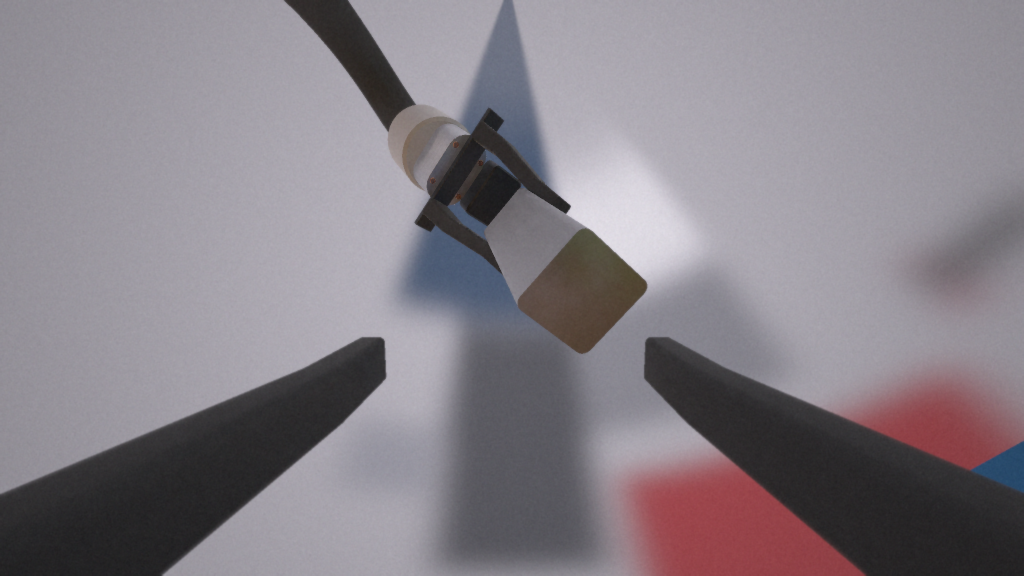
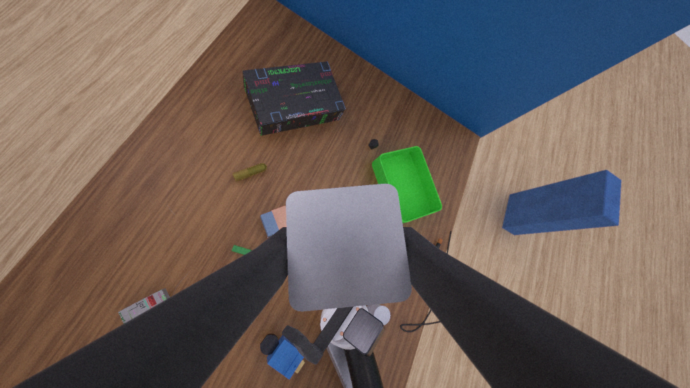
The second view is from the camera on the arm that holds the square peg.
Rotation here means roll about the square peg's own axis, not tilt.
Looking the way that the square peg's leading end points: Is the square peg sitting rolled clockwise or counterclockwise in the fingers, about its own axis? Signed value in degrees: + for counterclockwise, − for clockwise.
5
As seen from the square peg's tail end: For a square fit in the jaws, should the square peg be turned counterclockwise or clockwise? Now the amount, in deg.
5° clockwise
